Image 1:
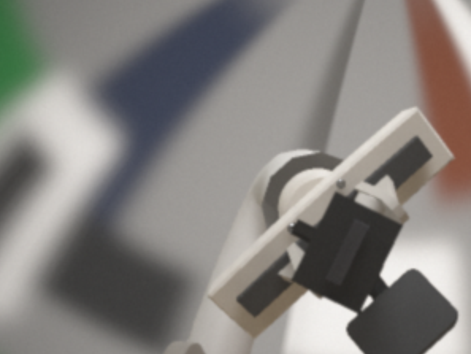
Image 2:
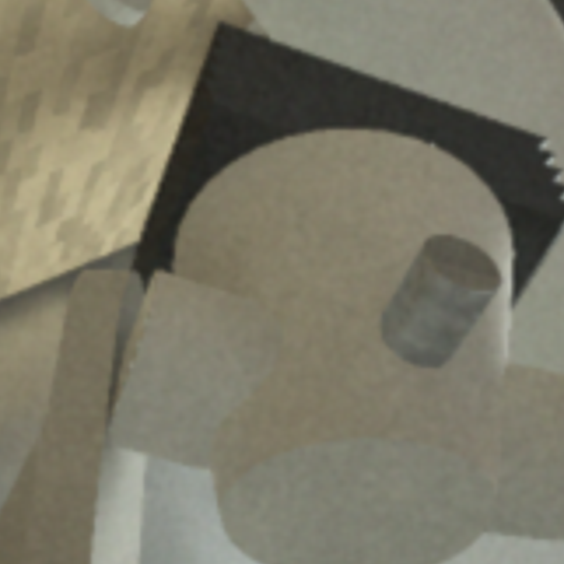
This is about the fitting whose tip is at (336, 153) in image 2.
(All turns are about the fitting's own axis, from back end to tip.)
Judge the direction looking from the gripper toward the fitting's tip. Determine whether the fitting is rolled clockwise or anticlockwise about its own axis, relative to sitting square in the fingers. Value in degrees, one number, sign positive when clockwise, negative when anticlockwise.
21

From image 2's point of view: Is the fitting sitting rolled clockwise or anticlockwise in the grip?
clockwise

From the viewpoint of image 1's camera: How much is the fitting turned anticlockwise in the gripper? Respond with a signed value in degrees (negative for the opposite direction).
21
